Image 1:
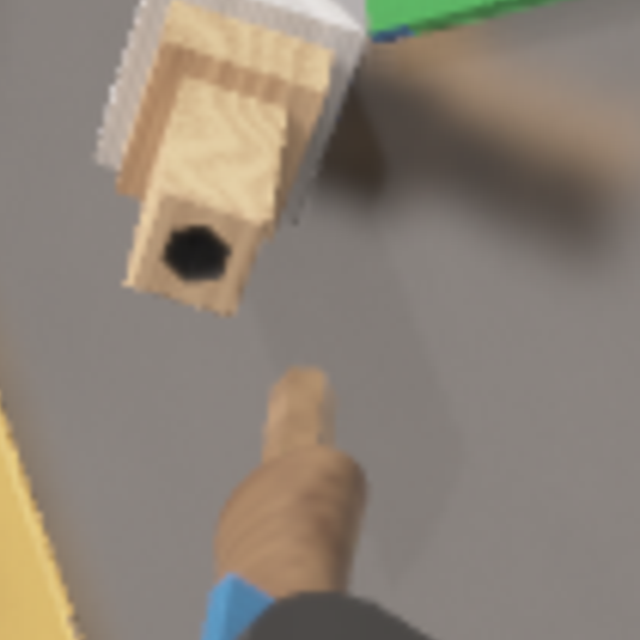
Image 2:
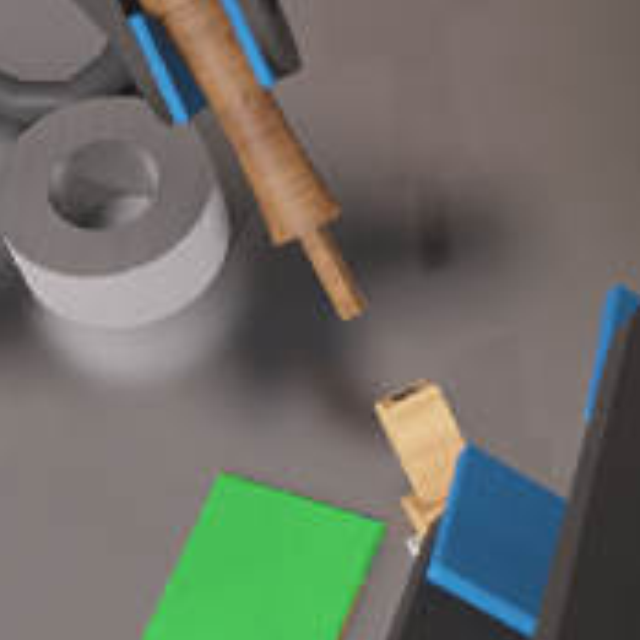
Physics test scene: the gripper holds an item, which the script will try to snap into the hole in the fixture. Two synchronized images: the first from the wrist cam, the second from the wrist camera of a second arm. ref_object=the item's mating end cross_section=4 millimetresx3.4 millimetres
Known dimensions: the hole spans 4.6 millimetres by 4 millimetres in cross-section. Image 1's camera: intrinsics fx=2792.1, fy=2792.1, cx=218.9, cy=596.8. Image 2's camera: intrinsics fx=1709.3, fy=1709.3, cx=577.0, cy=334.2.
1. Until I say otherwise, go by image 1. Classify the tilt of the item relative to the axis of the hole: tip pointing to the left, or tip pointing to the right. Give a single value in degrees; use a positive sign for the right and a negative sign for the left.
-0.5

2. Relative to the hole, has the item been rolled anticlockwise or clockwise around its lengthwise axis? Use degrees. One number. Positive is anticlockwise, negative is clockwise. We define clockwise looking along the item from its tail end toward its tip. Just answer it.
-18.3

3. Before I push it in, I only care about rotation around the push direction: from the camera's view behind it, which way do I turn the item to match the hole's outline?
Counterclockwise

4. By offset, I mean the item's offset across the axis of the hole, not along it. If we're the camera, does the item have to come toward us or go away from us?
toward us
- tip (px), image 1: (304, 392)
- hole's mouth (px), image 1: (196, 254)
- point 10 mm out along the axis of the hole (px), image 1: (179, 340)
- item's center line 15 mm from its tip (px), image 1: (289, 533)
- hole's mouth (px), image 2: (404, 393)
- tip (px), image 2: (355, 313)
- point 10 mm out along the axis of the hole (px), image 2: (373, 328)
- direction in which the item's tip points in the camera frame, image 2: [0.43, 0.87, 0.24]
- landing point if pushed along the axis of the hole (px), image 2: (390, 387)
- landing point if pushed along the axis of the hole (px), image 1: (317, 289)
